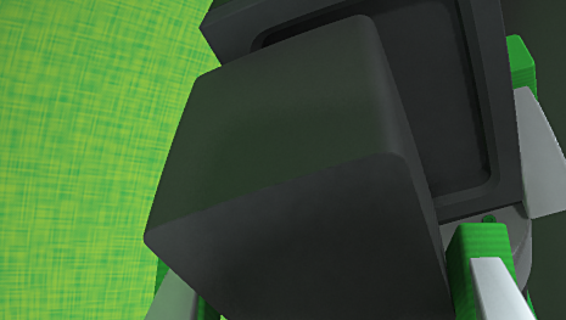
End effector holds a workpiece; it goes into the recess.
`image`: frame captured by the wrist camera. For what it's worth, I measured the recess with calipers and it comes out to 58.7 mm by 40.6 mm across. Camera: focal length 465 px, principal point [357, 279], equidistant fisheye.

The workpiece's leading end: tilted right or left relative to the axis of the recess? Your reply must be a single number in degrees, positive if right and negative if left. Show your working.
Leading end at [326, 147]
30 mm back along its center line: [330, 253]
If it were straight, that would be at [330, 253]
The difference has a component of 0.0 px right
At about 5.57 px/mm, that's 0.0 / 5.57 = 0.0 mm
Its tail end leans asin(0.0 / 30) = 0° that way
Answer: 0
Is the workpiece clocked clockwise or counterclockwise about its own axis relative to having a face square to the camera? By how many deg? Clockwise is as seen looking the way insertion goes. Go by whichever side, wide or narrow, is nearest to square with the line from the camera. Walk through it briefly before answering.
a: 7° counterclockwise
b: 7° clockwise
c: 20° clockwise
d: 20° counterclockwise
Across its leading end, its midline runs from [251, 172] to [408, 123]
Square to the camera, that would run from [242, 152] to [411, 146]
So it's rolled about 20° counterclockwise
Answer: d
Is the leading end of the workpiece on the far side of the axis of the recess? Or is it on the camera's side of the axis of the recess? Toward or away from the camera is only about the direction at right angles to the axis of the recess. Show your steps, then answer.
Leading end at [326, 147], recess at [393, 122]
Gap along the axis ≈ 3.6 mm
Pushed straight in, it lands at [326, 138]
Its miss has a component of 7.4 px away from the camera
Scale that way ≈ 3.5 px/mm
Offset = 7.4 / 3.5 = 2.1 mm
Answer: far side
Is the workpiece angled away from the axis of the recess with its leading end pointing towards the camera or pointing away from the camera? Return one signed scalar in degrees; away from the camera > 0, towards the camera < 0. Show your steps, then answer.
If it were straight, the workpiece would be seen about 39° from end-on
It's seen about 39° from end-on
Its tail end leans 39 - 39 = 0°
Answer: 0
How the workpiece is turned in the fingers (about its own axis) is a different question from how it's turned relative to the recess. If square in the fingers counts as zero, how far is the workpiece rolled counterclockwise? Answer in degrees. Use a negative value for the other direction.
20
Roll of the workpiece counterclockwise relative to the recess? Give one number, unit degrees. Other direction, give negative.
0
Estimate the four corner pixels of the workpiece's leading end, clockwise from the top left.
[188, 80], [369, 10], [434, 206], [299, 242]
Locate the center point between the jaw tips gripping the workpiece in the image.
[334, 241]
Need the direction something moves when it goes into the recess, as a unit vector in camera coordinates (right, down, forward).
[-0.07, -0.82, 0.57]
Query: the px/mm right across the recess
4.5
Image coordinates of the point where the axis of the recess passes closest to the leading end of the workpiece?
[395, 132]
